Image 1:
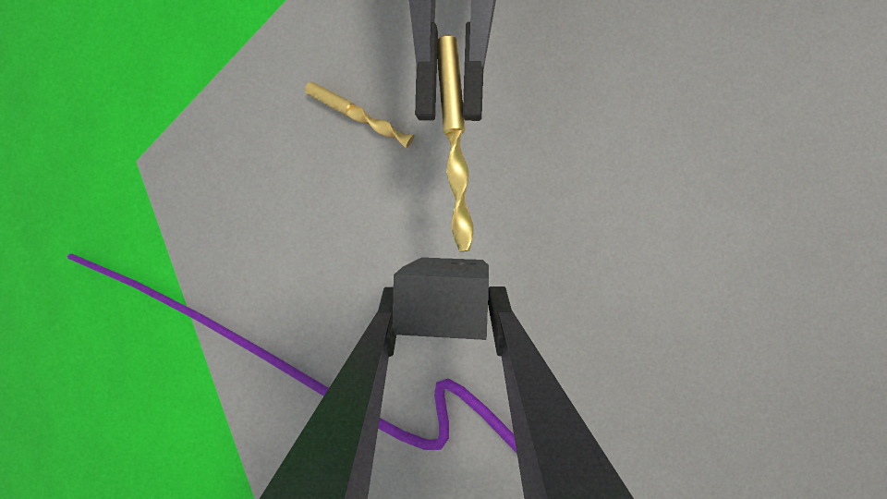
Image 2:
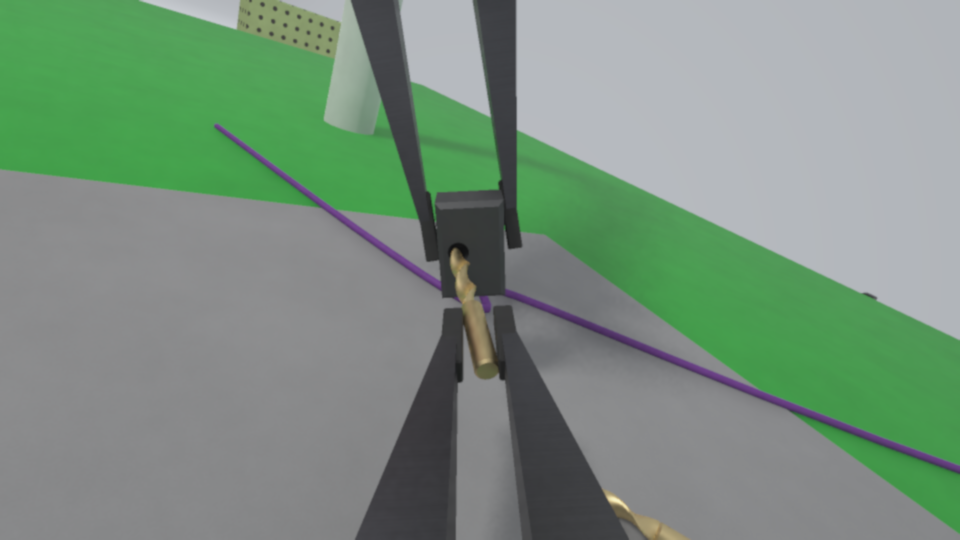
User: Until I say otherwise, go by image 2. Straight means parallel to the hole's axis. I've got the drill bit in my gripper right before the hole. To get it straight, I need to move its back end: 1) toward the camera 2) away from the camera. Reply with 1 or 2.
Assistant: 1
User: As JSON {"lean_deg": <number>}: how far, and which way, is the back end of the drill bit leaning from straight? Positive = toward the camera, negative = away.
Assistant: {"lean_deg": -5}
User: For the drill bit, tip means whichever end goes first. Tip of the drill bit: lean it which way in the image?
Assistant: Right
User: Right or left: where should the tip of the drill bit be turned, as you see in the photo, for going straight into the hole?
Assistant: right
